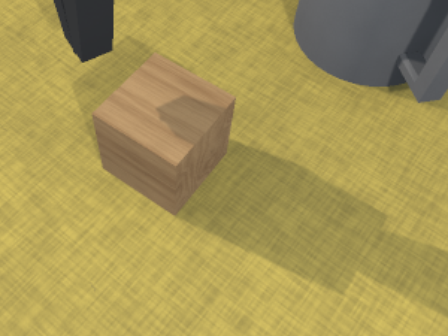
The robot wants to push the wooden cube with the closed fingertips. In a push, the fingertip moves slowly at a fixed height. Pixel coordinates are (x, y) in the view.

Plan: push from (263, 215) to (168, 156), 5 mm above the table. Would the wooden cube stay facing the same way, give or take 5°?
Yes
